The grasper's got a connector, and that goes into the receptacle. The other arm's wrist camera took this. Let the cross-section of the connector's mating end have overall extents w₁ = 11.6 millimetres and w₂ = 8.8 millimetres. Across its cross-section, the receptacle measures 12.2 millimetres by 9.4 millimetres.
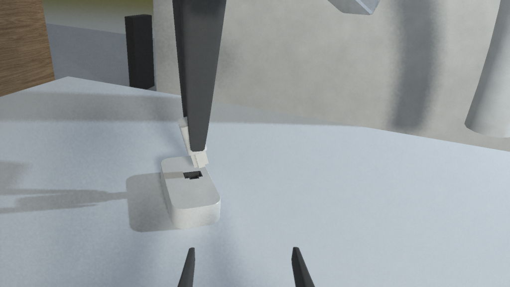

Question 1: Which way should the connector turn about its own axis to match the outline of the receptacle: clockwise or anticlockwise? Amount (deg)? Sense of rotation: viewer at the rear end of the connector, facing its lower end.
Hard to tell from this view: somewhere between 18° clockwise and 14° anticlockwise. A closer look or another angle would help.
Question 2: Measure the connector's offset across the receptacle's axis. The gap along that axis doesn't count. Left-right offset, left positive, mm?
-6.2 mm
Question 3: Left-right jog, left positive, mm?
6.2 mm
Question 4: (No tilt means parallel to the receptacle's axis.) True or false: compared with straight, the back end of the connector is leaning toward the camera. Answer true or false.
true
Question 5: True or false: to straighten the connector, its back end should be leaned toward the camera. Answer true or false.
false
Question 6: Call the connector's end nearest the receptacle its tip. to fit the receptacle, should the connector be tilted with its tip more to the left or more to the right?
left
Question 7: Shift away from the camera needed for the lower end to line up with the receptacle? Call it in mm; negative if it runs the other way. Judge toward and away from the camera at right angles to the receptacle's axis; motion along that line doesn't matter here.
-1.4
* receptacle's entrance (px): (192,174)
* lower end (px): (200,163)
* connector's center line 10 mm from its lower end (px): (198,153)
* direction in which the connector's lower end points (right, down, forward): [0.12, 0.78, 0.62]
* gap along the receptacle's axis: 9.5 mm
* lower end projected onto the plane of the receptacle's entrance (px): (200,173)
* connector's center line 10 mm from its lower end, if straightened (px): (201,152)
